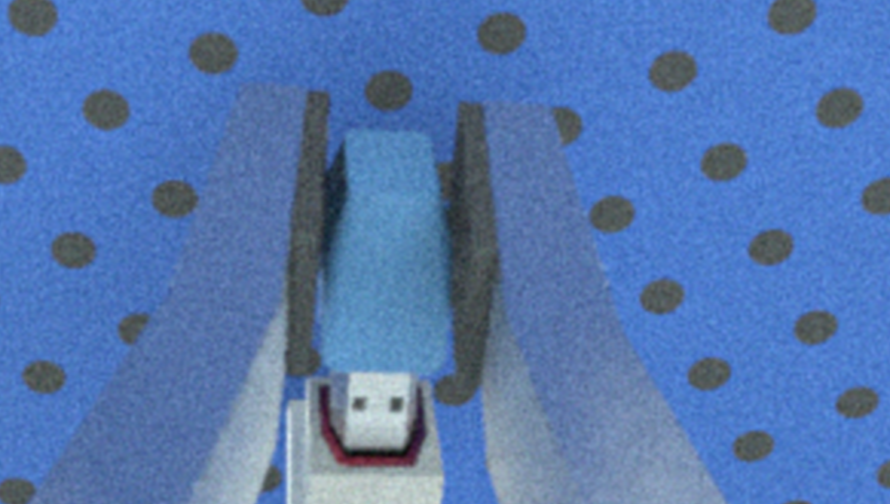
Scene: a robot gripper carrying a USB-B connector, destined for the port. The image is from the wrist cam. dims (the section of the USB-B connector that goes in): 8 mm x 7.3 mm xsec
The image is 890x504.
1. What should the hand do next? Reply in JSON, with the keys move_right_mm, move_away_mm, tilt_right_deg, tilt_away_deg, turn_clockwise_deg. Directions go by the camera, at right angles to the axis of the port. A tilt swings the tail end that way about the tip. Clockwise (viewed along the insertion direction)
{"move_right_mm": 0.2, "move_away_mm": 0.0, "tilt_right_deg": 0, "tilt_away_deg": 0, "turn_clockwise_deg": 0}
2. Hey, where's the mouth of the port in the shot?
[372, 425]
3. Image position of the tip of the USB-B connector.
[371, 418]
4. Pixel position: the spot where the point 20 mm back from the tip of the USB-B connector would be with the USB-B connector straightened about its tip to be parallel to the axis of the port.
[385, 255]
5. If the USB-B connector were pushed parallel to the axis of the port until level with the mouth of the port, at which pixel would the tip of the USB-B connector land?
[371, 424]
